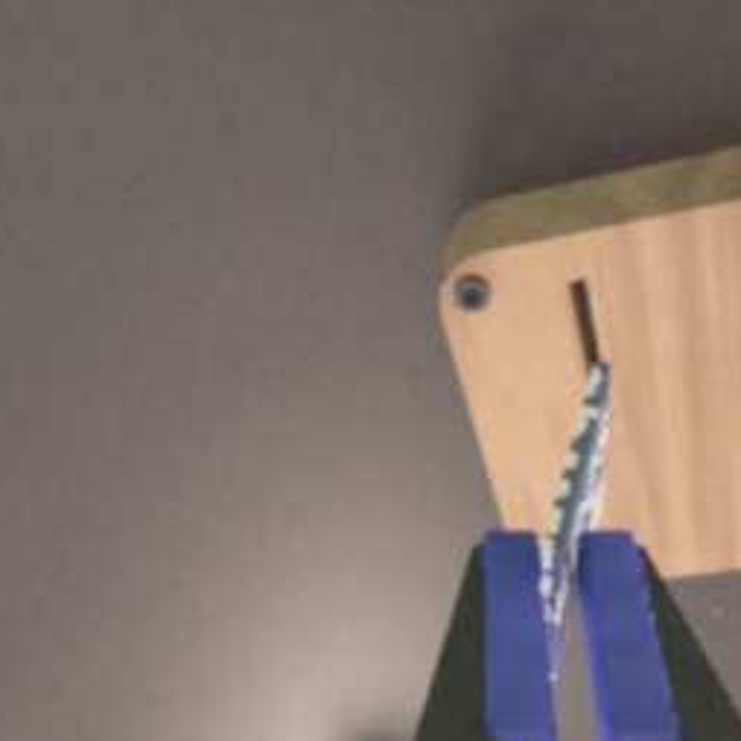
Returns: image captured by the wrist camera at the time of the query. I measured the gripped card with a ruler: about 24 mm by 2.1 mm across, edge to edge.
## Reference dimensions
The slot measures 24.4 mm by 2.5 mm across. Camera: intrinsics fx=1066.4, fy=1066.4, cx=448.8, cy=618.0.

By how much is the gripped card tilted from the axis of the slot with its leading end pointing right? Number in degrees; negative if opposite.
10.7
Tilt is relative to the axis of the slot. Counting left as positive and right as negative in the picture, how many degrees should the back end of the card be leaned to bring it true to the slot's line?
-10.7°
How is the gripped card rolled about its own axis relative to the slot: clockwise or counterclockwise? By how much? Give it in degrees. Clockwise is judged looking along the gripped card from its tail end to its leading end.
12.6 deg clockwise
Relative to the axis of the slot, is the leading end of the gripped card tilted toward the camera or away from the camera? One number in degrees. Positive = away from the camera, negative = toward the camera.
-1.8
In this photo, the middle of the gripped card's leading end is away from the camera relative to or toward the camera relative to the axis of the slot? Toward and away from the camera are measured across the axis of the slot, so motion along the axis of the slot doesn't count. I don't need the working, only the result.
Toward
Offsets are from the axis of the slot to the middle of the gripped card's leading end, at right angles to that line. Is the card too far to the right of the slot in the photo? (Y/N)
Y
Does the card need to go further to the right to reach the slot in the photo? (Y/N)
N
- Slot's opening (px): [590, 352]
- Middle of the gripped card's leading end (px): [598, 438]
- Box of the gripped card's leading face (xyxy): [585, 359, 612, 507]
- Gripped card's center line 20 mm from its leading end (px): [568, 547]
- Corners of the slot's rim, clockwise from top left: [568, 283], [585, 280], [611, 415], [595, 418]
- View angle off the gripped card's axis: 40.6 deg
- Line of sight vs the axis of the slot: 33.4 deg
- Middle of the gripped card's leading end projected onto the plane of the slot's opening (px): [595, 312]
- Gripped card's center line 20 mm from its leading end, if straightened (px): [600, 545]
